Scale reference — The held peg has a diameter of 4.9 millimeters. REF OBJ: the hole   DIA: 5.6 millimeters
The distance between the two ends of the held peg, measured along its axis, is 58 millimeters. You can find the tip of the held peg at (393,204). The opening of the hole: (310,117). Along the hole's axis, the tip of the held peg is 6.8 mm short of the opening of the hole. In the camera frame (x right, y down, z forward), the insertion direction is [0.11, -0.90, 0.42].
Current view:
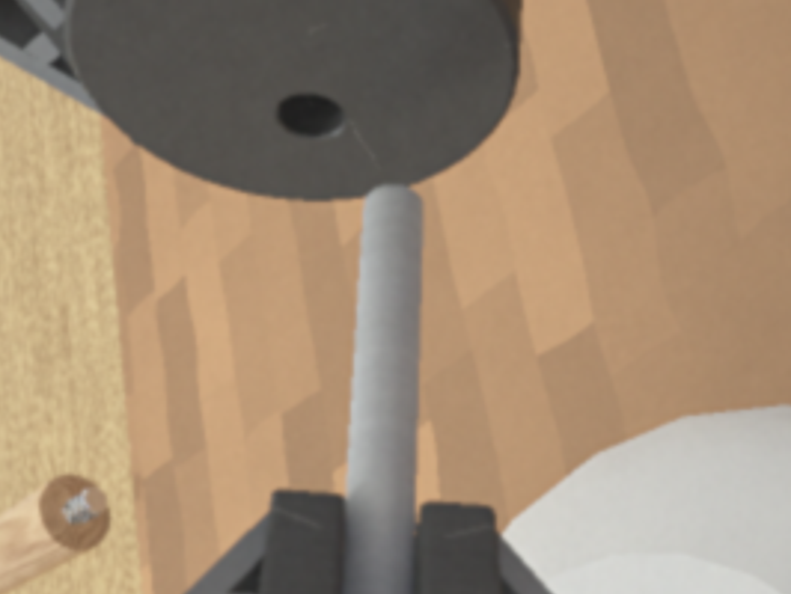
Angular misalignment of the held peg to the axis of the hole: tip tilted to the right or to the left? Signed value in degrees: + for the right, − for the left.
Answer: -1
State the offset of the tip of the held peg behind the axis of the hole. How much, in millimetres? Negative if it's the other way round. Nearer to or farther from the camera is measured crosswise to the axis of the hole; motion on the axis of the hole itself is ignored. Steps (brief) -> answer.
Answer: Tip at (393,204), hole at (310,117)
Gap along the axis ≈ 6.8 mm
Pushed straight in, it lands at (400,138)
Its miss has a component of 11.7 px away from the viewer
Scale that way ≈ 7.62 px/mm
Offset = 11.7 / 7.62 = 1.5 mm
Answer: 1.5
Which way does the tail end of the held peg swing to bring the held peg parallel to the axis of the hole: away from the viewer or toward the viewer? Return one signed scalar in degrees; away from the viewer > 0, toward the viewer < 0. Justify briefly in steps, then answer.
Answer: If it were straight, the held peg would be seen about 55° from end-on
It's seen about 45° from end-on
Its tail end leans 55 - 45 = 10° toward the viewer, so its tip points away from the viewer
Answer: 10
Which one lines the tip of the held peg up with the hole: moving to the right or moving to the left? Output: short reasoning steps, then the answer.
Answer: Tip at (393,204), hole at (310,117)
Gap along the axis ≈ 6.8 mm
Pushed straight in, it lands at (400,138)
Its miss has a component of 91.3 px to the right
Scale that way ≈ 11.99 px/mm
Offset = 91.3 / 11.99 = 7.6 mm
Answer: Left
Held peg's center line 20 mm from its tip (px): (385,399)
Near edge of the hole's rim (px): (311,95)
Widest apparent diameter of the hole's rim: 67 px
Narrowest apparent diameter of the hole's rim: 43 px
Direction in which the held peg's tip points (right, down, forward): [0.08, -0.81, 0.58]
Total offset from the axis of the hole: 7.8 mm
